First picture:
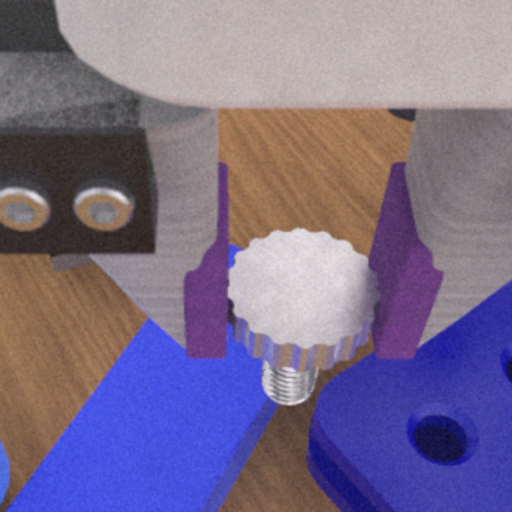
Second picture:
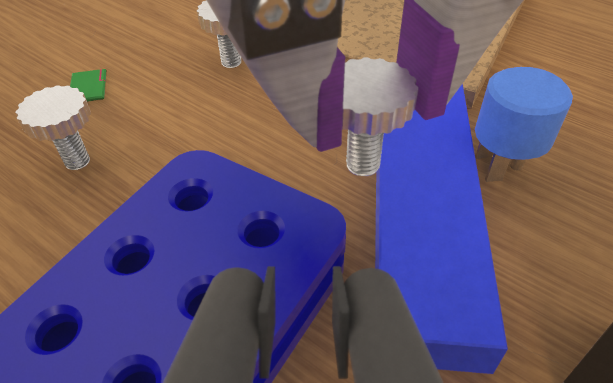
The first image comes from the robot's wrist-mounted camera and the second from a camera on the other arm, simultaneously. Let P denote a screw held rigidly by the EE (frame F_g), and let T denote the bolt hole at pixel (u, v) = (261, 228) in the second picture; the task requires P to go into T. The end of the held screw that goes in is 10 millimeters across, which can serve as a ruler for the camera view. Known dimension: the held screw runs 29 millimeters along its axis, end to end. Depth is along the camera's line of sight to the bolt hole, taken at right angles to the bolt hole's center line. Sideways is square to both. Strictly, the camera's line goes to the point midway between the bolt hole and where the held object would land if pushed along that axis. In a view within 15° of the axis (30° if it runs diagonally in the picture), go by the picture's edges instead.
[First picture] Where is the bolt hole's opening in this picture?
(442, 433)
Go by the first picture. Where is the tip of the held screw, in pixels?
(287, 383)
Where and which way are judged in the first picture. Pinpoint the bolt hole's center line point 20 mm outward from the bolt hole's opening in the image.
(469, 380)
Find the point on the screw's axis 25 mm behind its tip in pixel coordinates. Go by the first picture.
(300, 299)
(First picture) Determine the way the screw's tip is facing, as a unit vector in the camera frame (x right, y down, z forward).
[0.00, 0.58, 0.82]
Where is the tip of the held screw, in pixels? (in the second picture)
(362, 165)
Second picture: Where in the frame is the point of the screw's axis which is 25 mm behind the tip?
(369, 96)
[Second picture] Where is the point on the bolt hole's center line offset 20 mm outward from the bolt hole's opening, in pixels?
(255, 183)
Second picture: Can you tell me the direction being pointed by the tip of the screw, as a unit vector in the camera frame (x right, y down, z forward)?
[0.01, 0.67, 0.74]
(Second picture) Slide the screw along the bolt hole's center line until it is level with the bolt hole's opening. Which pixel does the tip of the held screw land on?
(359, 201)
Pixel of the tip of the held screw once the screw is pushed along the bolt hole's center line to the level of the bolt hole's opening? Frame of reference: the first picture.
(281, 425)
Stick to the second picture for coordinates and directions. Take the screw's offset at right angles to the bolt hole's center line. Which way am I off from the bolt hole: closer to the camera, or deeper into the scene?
Deeper into the scene.
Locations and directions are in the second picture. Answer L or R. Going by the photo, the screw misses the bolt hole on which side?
R
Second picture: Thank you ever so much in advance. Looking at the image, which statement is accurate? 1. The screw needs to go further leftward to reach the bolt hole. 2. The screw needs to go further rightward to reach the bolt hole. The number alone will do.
1
